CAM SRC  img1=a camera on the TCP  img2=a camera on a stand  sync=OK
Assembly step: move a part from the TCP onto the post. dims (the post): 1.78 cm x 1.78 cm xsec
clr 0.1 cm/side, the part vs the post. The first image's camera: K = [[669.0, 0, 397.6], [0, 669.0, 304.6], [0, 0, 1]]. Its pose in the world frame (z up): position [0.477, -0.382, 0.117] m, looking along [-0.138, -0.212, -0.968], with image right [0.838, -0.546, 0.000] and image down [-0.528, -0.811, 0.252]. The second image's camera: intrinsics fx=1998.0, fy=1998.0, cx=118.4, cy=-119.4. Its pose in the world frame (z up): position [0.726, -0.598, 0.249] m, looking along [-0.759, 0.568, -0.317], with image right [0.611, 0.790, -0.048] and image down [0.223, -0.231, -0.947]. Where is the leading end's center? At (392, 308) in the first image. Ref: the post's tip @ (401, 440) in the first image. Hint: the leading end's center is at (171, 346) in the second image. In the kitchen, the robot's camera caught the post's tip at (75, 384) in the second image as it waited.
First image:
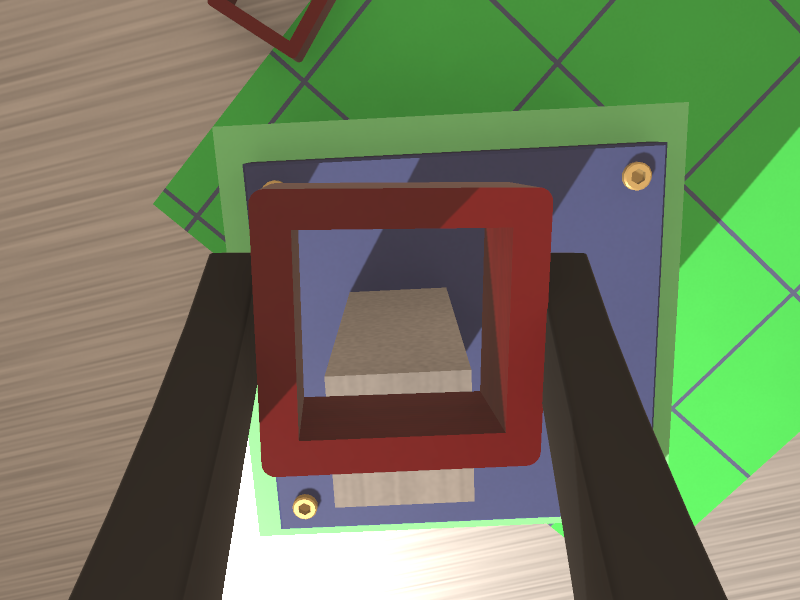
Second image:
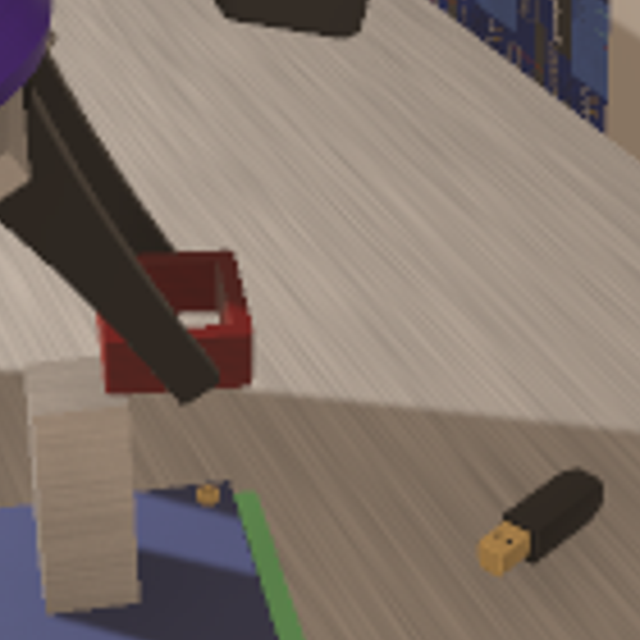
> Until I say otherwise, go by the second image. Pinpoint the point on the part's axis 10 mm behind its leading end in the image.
(171, 302)
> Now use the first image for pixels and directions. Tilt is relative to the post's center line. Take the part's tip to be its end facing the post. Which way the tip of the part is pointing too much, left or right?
It points too much to the left.
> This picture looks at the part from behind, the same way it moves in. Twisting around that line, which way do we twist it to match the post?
Counterclockwise.
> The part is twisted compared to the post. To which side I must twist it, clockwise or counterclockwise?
Counterclockwise
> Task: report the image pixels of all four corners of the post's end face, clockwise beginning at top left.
(324, 376), (471, 369), (474, 501), (335, 507)
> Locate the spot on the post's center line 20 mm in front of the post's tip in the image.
(402, 535)
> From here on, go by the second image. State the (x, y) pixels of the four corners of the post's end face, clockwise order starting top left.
(24, 363), (116, 353), (128, 404), (32, 416)
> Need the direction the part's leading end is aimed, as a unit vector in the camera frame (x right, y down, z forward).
[0.01, 0.92, 0.40]
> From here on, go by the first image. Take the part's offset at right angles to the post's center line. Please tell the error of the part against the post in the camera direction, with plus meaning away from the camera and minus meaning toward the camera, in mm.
-18.5 mm
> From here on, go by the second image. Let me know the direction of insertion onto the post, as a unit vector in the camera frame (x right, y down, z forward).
[0.05, 0.95, 0.32]
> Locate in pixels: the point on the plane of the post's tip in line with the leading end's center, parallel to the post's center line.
(172, 372)
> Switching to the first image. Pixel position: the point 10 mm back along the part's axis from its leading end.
(402, 331)
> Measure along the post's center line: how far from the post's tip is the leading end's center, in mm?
5.6 mm
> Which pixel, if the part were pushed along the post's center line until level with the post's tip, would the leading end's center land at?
(393, 295)
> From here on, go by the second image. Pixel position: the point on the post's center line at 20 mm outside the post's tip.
(69, 289)
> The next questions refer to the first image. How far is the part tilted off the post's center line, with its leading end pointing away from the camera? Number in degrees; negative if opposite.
1.8
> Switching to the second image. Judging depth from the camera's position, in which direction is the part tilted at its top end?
Toward the camera's position
